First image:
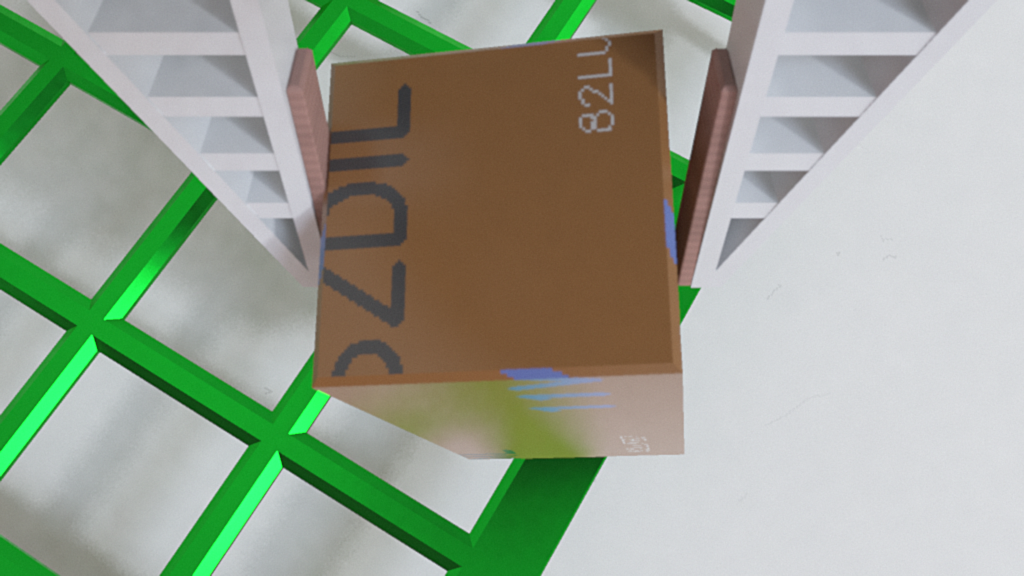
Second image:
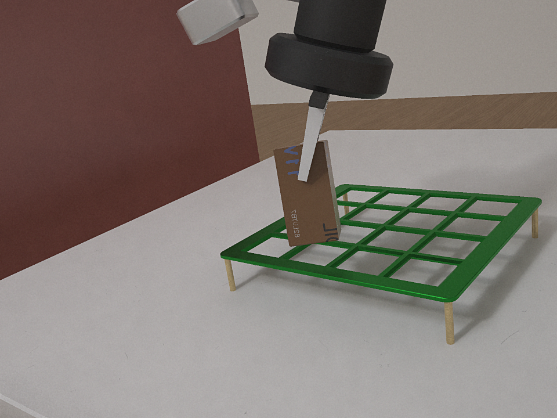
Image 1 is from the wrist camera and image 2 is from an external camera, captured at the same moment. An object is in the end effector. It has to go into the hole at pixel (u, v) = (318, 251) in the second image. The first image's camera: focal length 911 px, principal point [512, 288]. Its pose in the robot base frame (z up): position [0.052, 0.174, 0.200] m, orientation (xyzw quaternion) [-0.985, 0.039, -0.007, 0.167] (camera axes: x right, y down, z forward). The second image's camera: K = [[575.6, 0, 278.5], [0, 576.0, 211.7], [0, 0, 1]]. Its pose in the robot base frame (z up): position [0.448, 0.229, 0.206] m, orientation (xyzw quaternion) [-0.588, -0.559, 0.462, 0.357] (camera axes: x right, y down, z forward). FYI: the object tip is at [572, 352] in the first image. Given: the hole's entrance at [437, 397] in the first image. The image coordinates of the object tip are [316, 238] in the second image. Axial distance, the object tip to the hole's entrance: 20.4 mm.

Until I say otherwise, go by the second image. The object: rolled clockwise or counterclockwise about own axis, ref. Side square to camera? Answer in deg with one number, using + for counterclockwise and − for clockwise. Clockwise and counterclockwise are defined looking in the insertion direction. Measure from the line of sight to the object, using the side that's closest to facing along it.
-7
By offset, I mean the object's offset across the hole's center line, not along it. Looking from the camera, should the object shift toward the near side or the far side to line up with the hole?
Far side
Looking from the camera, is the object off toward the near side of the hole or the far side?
Near side
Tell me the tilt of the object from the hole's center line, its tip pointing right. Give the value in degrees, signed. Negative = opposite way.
1
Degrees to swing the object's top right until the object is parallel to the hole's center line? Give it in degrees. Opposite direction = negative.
1
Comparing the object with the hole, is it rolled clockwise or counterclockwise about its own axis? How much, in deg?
Counterclockwise, 31°
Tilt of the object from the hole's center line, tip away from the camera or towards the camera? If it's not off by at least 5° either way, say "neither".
Towards
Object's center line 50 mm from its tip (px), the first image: [521, 259]
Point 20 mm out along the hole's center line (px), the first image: [428, 370]
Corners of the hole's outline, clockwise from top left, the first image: [409, 273], [568, 364], [469, 532], [303, 430]
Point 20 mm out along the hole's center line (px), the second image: [314, 227]
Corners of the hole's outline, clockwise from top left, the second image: [285, 257], [312, 240], [350, 245], [324, 264]
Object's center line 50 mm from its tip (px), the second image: [305, 169]
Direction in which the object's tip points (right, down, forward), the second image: [0.16, 0.98, 0.14]
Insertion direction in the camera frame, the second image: [0.14, 0.94, 0.32]
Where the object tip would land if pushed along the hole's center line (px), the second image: [319, 264]
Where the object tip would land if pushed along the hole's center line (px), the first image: [566, 381]
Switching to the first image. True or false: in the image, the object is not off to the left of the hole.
True
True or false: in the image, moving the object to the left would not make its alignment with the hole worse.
True
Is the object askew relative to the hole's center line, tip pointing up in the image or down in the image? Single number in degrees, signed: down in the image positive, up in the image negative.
-3
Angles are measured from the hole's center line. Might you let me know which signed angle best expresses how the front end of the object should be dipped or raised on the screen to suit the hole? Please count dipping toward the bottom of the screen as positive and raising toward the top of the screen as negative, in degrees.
+3°
